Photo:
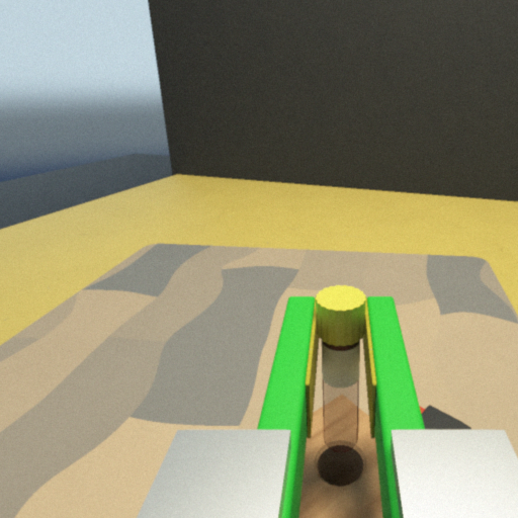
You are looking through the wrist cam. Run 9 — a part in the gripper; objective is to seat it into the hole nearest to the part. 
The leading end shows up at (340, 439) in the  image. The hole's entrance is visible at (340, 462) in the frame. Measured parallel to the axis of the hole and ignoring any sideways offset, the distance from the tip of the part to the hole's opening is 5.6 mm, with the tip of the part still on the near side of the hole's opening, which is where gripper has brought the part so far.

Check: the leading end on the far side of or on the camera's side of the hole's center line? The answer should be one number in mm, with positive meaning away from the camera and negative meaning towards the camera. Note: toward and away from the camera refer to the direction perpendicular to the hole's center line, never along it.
2.5
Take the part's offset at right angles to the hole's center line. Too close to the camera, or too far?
Too far.
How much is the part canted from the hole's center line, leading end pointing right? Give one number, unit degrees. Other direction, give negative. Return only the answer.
0.0
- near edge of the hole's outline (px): (340, 483)
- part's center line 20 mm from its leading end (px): (340, 381)
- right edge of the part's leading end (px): (356, 439)
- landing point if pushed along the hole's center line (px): (340, 454)
